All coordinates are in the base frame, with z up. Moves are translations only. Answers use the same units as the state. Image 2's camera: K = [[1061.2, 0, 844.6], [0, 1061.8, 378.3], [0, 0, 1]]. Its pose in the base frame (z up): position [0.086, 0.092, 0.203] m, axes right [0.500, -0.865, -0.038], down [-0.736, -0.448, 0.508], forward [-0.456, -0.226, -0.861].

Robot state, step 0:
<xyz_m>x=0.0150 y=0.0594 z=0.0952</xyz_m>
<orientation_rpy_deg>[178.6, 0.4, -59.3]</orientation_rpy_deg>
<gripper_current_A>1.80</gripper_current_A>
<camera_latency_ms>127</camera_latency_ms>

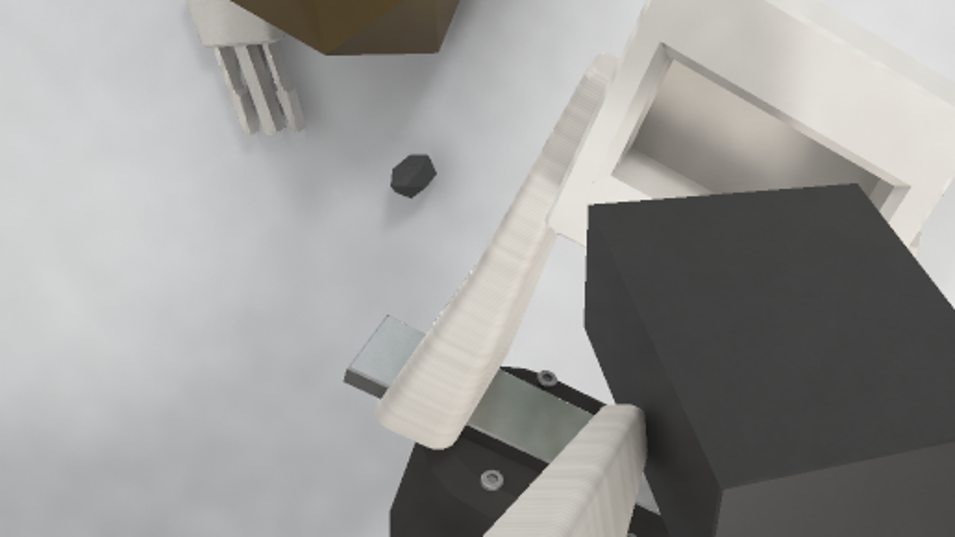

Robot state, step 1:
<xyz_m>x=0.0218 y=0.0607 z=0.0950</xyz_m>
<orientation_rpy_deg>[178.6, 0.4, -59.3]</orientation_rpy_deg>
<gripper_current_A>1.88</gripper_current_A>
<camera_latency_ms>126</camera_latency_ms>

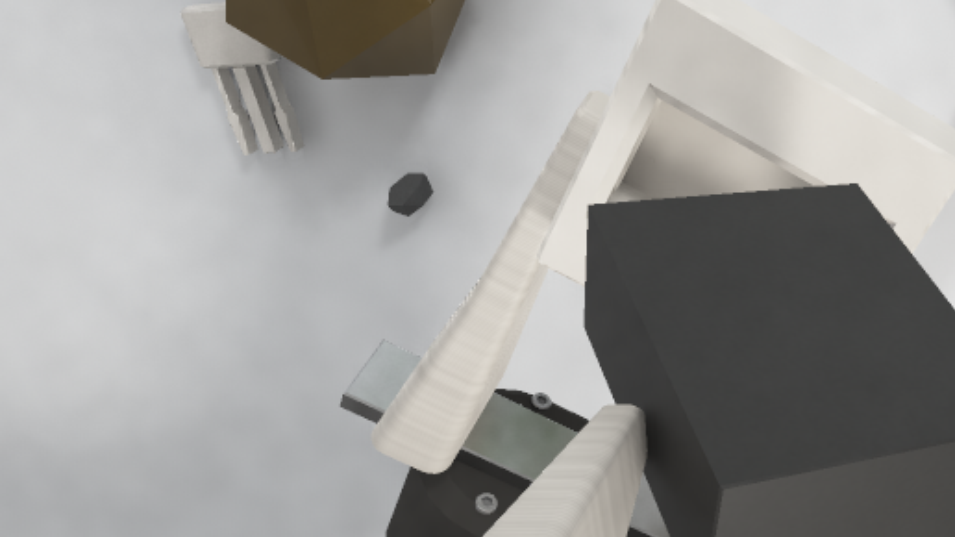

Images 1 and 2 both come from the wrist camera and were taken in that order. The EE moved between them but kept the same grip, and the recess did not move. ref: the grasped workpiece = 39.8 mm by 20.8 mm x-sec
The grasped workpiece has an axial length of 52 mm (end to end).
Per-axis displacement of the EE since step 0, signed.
x=0.0068 y=0.0013 z=-0.0002
